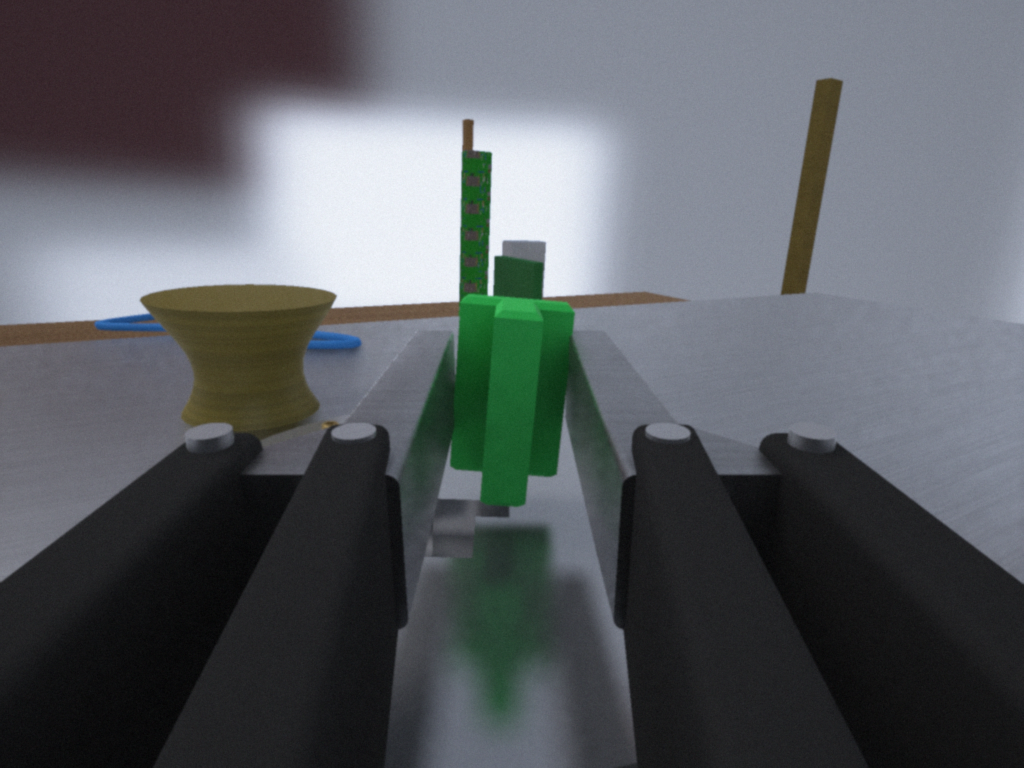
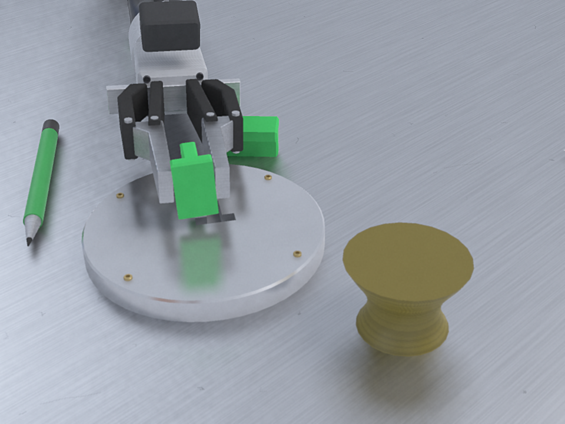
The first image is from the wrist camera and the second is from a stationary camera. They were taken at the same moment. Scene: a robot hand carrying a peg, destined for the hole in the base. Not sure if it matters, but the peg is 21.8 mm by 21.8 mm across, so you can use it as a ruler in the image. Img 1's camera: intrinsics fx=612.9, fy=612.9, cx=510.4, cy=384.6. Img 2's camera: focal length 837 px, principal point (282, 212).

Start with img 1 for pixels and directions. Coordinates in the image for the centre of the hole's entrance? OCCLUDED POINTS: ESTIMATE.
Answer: (452, 525)
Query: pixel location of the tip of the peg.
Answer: (502, 484)
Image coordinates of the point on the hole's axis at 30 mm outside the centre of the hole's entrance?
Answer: (455, 377)
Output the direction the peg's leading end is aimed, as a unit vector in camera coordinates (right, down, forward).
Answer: [-0.09, 0.96, 0.25]
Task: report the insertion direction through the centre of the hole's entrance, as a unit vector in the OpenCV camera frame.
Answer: [-0.04, 0.96, 0.28]
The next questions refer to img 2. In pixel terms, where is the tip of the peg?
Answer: (196, 206)
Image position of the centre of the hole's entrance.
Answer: (213, 211)
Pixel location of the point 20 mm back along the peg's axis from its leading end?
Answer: (192, 176)
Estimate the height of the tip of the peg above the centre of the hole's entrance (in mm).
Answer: 7.4
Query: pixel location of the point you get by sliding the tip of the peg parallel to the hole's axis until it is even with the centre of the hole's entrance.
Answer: (197, 217)
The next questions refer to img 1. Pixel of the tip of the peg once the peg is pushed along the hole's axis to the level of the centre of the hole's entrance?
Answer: (501, 517)
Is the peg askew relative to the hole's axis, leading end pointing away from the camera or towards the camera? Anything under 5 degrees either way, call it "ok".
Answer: ok
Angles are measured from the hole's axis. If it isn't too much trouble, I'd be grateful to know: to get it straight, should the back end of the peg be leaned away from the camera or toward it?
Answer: Toward
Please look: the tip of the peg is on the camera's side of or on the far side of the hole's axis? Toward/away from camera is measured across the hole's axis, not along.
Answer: Far side
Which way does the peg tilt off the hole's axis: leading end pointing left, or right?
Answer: Left
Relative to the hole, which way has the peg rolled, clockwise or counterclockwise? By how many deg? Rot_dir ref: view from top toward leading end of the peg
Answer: 1 degree clockwise
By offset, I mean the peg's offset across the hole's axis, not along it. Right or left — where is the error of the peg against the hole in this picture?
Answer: Right
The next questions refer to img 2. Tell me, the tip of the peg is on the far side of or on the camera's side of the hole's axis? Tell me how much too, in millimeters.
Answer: 4.6 mm to the camera's side
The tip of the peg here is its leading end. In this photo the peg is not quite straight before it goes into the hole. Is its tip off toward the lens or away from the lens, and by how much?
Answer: Away from the lens, 2°
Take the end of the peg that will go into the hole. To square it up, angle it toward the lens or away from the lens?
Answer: Toward the lens
